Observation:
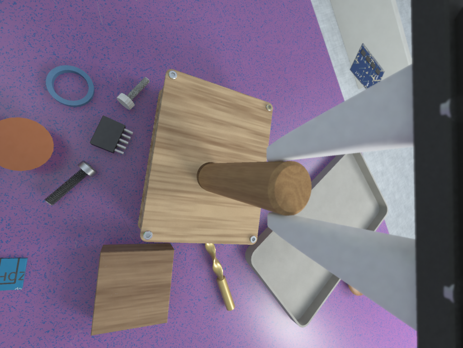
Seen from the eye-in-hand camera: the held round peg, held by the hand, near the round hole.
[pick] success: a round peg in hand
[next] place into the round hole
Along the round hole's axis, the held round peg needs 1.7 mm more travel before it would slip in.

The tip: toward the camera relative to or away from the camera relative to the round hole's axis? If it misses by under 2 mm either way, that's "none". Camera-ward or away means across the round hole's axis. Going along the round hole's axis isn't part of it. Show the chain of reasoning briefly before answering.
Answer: Tip at [211, 177], round hole at [210, 176]
Gap along the axis ≈ 1.7 mm
Pushed straight in, it lands at [211, 177]
Its miss has a component of 0.5 px away from the camera
Scale that way ≈ 1.08 px/mm
Offset = 0.5 / 1.08 = 0.5 mm
=> none

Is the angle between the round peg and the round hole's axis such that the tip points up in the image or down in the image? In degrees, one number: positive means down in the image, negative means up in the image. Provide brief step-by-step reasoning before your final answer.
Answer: Tip at [211, 177]
50 mm back along its center line: [238, 181]
If it were straight, that would be at [237, 177]
The difference has a component of 4.2 px down in the image
At about 1.52 px/mm, that's 4.2 / 1.52 = 2.8 mm
Its tail end leans asin(2.8 / 50) = 3° that way, so its tip points up in the image
=> -3

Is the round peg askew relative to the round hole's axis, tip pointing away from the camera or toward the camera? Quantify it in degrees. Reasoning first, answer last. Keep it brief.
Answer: If it were straight, the round peg would be seen about 20° from end-on
It's seen about 20° from end-on
Its tail end leans 20 - 20 = 0°
=> 0°

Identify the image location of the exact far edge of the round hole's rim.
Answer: [223, 176]

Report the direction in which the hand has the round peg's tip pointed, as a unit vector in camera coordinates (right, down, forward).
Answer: [-0.42, -0.04, 0.91]

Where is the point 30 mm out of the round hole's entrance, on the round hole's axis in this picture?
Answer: [224, 176]
